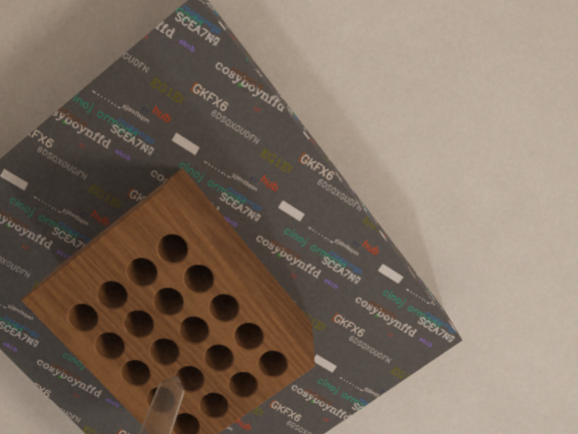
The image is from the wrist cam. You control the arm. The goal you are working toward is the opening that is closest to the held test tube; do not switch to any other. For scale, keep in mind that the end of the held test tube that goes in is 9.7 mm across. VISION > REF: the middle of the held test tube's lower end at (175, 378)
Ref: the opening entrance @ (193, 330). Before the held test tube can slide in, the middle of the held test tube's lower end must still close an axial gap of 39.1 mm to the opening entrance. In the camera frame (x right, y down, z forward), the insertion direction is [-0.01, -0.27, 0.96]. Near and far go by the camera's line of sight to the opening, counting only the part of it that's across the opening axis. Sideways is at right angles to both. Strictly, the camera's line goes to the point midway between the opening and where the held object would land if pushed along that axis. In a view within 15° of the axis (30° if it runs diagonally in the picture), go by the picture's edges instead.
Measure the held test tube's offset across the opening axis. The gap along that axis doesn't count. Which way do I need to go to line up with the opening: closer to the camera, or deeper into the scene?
Closer to the camera.
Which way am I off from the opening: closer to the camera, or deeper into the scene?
Deeper into the scene.
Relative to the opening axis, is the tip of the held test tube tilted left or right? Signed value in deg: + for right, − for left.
+0.1
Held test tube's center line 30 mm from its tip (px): (158, 425)
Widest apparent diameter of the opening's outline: 29 px
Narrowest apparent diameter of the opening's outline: 26 px
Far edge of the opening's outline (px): (189, 342)
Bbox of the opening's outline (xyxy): [179, 316, 208, 343]
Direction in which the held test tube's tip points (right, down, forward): [-0.01, -0.26, 0.96]
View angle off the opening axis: 27.0 deg
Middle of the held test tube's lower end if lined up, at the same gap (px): (177, 375)
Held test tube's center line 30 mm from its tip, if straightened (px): (158, 425)
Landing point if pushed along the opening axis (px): (192, 332)
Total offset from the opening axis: 1.6 mm
